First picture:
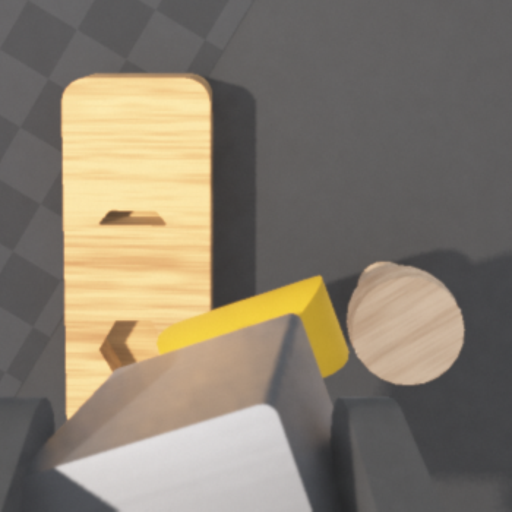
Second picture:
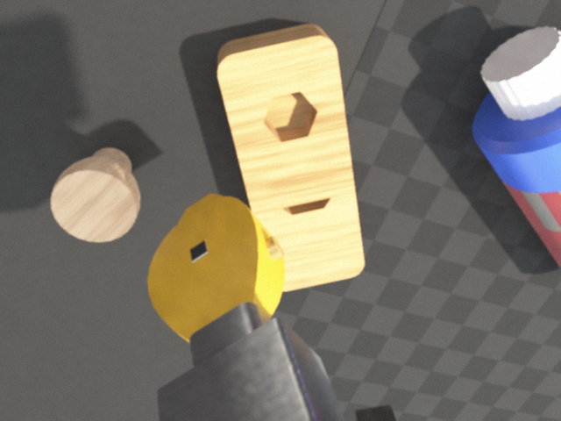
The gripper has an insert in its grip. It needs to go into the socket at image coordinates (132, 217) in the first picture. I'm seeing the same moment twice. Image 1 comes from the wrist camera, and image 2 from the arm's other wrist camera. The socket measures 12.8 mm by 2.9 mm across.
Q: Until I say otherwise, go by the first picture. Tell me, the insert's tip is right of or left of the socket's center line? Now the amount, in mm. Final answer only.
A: right, 27.3 mm
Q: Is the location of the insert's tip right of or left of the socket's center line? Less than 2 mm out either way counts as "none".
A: right
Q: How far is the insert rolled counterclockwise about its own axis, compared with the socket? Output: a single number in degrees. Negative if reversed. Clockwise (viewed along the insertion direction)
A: 21
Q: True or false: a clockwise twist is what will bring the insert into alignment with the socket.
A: True
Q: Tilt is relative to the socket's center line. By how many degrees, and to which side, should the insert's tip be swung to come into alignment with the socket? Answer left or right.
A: 9 degrees, left
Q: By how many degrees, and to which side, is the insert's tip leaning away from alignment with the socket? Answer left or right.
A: 9 degrees, right
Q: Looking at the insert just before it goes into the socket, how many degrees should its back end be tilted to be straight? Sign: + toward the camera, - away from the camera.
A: -6°
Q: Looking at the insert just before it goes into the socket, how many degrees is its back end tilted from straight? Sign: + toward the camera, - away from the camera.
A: +6°
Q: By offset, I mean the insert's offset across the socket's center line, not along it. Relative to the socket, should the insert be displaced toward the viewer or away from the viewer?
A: Toward the viewer
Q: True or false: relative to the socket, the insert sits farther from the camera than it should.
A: True
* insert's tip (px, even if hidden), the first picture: (269, 306)
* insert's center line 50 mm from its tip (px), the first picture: (224, 407)
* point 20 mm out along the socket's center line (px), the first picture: (115, 248)
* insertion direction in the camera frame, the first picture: [0.05, -0.07, 1.00]
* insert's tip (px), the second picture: (199, 203)
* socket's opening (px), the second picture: (307, 207)
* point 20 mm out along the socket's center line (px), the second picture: (319, 250)
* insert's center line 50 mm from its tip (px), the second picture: (241, 375)
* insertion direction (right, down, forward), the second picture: [-0.09, -0.50, 0.86]
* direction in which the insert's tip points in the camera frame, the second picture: [-0.25, -0.57, 0.78]
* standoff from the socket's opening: 9.6 mm
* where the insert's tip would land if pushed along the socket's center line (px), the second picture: (201, 184)
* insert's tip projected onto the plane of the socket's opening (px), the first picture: (267, 288)
